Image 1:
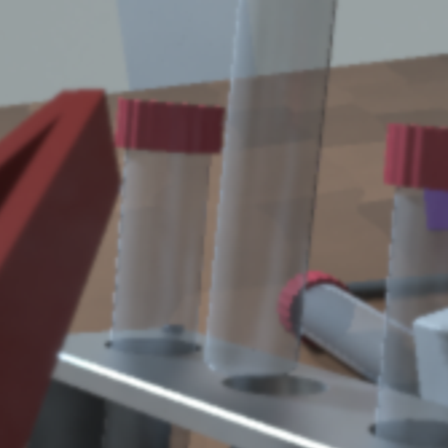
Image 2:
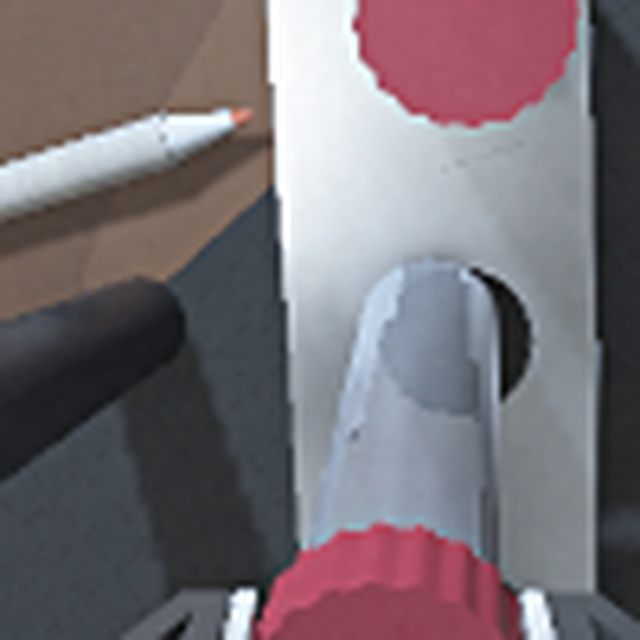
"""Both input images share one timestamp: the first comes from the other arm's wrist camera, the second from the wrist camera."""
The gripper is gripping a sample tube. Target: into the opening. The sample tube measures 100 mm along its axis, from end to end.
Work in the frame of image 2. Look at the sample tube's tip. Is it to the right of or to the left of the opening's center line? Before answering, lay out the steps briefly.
Leading end at (430, 322), opening at (457, 342)
Gap along the axis ≈ 3.6 mm
Pushed straight in, it lands at (429, 318)
Its miss has a component of 27.6 px to the left
Scale that way ≈ 7.05 px/mm
Offset = 27.6 / 7.05 = 3.9 mm
So: Left
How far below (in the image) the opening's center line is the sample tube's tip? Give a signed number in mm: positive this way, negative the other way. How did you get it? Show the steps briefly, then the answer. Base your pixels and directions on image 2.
Leading end at (430, 322), opening at (457, 342)
Gap along the axis ≈ 3.6 mm
Pushed straight in, it lands at (429, 318)
Its miss has a component of 24.0 px toward the top of the picture
Scale that way ≈ 6.9 px/mm
Offset = 24.0 / 6.9 = 3.5 mm
So: -3.5
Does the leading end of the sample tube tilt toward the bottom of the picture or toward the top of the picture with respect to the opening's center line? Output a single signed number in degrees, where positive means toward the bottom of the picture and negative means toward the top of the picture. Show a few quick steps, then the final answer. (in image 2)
Leading end at (430, 322)
50 mm back along its center line: (414, 465)
If it were straight, that would be at (443, 408)
The difference has a component of 58.6 px toward the bottom of the picture
At about 8.85 px/mm, that's 58.6 / 8.85 = 6.6 mm
Its back end leans asin(6.6 / 50) = 8° that way, so its leading end points toward the top of the picture
So: -8
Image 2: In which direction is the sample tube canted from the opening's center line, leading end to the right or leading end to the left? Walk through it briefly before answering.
Leading end at (430, 322)
50 mm back along its center line: (414, 465)
If it were straight, that would be at (443, 408)
The difference has a component of 29.0 px to the left
At about 9.17 px/mm, that's 29.0 / 9.17 = 3.2 mm
Its back end leans asin(3.2 / 50) = 4° that way, so its leading end points to the right
So: Right
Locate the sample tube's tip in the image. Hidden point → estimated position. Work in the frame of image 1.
(251, 365)
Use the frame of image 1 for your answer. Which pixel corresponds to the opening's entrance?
(275, 384)
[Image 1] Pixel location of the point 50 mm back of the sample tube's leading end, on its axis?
(275, 124)
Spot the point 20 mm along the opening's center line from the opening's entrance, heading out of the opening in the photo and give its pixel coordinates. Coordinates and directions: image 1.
(283, 287)
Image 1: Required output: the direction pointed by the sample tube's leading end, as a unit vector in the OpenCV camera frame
[-0.13, 0.98, 0.17]
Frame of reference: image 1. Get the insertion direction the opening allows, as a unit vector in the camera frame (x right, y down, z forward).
[-0.08, 1.00, 0.03]
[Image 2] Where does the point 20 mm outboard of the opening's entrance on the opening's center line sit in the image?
(464, 372)
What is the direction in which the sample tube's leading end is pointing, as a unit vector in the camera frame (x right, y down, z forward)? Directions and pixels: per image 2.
[0.06, -0.48, 0.88]
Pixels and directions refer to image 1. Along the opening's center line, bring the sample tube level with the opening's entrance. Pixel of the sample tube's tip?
(249, 382)
